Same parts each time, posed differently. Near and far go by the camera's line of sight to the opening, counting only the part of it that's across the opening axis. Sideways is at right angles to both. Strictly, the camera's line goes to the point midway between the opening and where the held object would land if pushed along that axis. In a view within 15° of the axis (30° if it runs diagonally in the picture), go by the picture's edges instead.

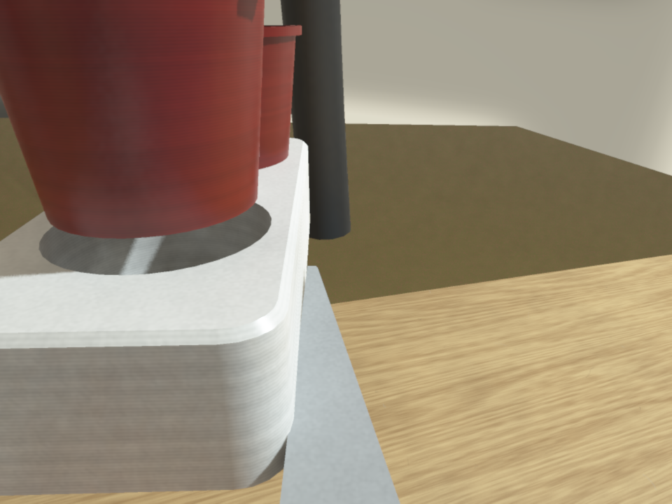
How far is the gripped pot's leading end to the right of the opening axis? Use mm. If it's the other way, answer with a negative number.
0.0
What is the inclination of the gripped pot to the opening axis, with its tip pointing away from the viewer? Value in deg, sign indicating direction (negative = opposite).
0
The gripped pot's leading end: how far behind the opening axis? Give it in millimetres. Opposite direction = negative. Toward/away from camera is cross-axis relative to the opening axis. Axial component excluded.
0.0
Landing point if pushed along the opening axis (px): (162, 225)

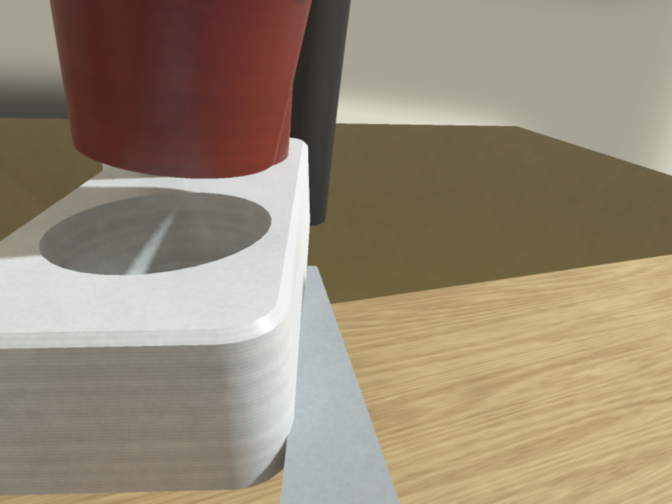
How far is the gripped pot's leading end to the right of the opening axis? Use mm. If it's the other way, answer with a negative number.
4.9
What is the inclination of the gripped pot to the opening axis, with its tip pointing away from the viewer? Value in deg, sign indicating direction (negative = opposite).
4
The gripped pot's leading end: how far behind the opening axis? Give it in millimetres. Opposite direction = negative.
5.7
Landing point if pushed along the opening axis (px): (188, 212)

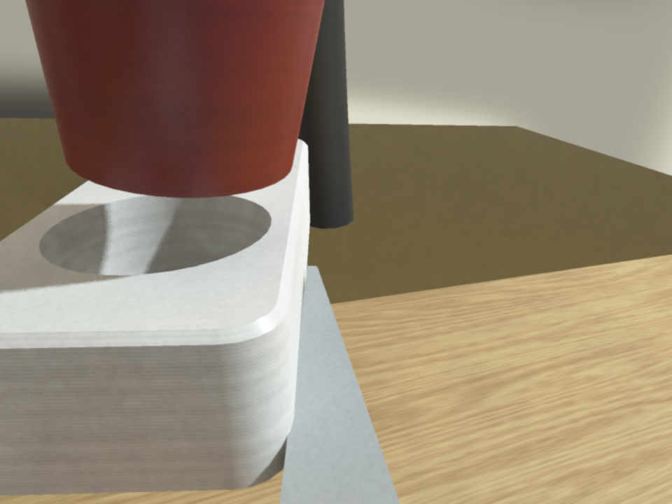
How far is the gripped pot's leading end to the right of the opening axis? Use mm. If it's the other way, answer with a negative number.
5.3
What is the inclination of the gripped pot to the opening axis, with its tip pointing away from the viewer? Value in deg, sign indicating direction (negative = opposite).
6
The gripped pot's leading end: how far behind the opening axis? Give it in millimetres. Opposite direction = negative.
-5.6
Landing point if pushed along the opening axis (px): (195, 233)

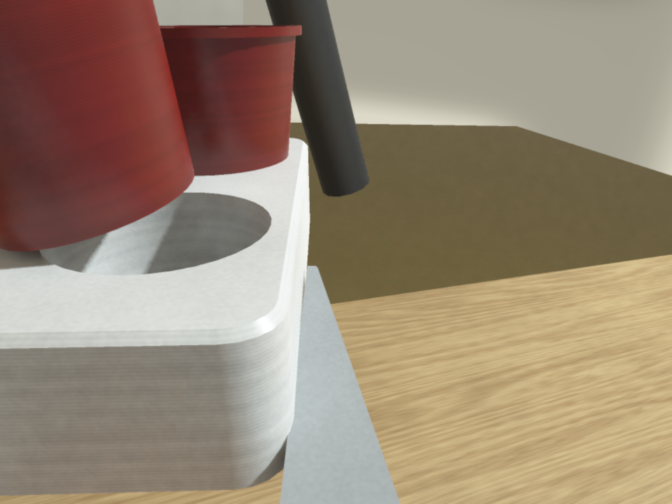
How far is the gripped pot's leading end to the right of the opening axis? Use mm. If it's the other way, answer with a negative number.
-9.6
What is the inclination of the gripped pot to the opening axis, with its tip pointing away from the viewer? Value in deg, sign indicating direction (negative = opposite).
0
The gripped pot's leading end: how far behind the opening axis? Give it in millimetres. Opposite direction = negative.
5.4
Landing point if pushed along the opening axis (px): (103, 223)

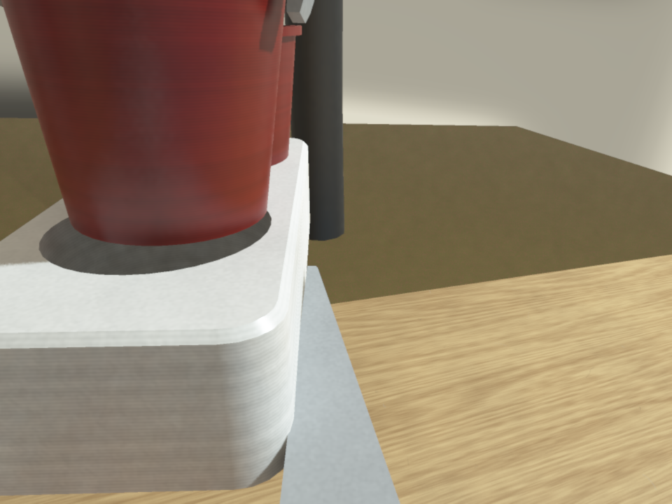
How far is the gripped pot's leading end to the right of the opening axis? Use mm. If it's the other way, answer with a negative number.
2.4
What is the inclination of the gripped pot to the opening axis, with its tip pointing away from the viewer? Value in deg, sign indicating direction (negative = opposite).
1
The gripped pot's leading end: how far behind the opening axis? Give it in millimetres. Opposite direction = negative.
4.3
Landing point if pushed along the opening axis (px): (174, 216)

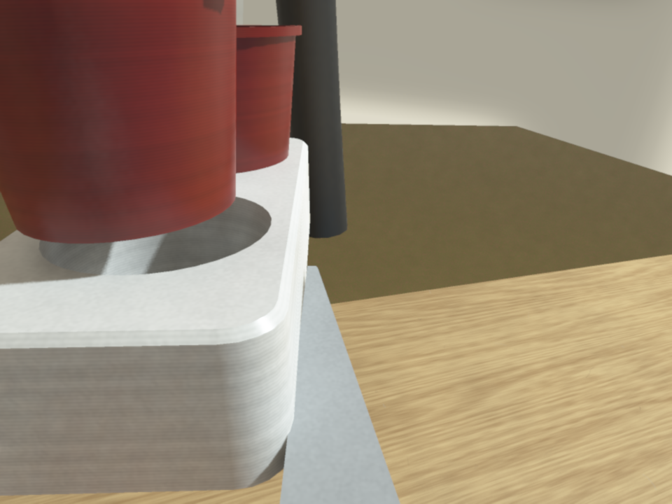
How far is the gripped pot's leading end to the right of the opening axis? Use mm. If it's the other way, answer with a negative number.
-4.2
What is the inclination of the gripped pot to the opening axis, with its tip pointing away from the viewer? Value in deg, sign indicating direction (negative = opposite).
0
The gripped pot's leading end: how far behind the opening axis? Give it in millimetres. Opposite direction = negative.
-1.7
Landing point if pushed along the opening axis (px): (137, 232)

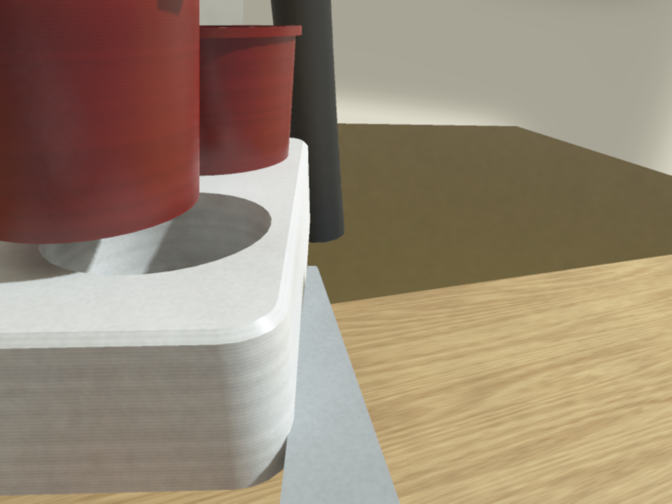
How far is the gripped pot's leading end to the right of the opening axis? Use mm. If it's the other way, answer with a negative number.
-10.2
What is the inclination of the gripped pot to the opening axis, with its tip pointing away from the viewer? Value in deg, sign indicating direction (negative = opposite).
1
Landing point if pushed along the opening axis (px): (99, 233)

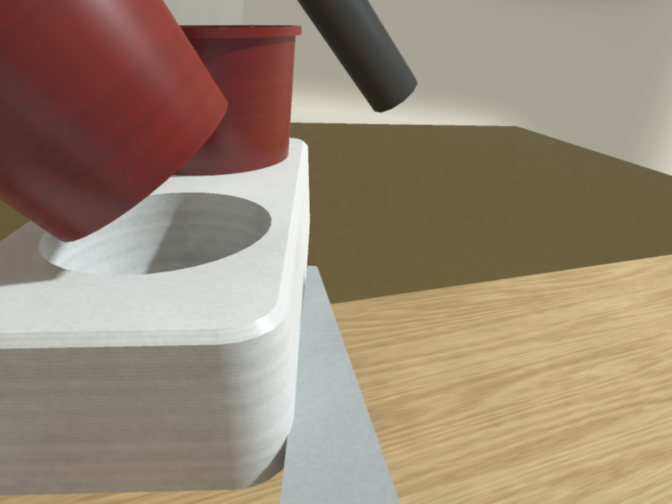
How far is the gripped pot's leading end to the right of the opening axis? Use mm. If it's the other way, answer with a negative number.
-1.5
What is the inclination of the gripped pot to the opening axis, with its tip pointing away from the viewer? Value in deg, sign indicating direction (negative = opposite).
1
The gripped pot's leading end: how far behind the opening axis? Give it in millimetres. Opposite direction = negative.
-2.7
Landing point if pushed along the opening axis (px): (154, 232)
